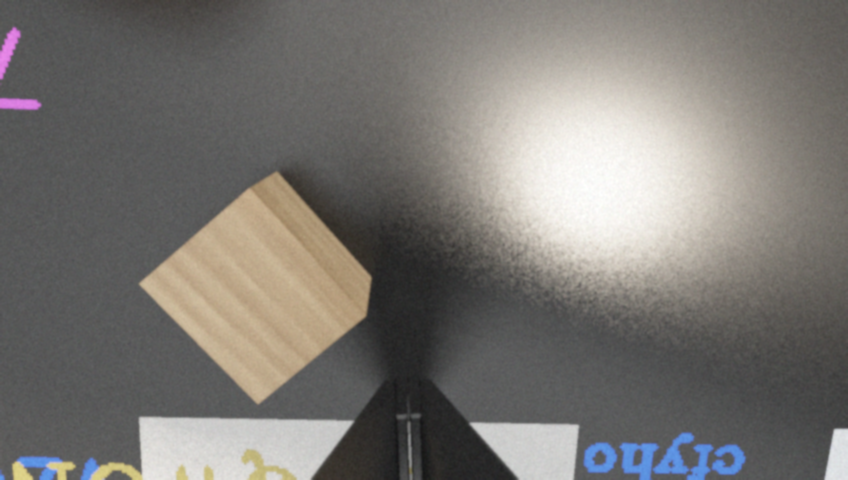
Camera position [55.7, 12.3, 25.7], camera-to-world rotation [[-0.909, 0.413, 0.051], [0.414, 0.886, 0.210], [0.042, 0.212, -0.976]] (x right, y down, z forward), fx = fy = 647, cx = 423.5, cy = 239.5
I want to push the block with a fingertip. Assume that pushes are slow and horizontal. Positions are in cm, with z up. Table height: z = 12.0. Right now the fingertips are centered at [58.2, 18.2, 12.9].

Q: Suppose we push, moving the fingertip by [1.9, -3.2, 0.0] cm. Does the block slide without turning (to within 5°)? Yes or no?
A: No

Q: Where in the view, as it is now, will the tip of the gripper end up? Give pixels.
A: [257, 315]

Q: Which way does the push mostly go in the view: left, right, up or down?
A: left

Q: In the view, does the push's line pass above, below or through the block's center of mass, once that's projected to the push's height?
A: Below it
